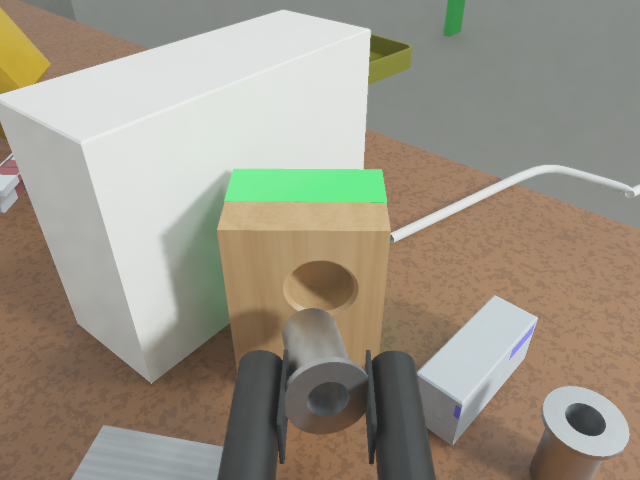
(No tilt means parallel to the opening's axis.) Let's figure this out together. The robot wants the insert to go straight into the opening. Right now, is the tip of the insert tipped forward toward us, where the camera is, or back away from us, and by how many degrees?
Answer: Back away from us, 13.3 degrees.
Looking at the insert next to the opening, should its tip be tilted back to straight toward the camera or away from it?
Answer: Its tip should be tilted back toward the camera.
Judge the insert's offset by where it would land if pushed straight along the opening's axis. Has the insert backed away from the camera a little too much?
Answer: Yes
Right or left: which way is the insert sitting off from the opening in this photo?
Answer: left
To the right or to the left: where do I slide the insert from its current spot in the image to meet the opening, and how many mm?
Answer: To the right, 3 mm
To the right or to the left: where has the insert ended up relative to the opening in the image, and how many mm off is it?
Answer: To the left, 3 mm
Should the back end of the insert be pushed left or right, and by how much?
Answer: Left, 10.3°
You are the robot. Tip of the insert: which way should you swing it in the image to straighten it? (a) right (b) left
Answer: a
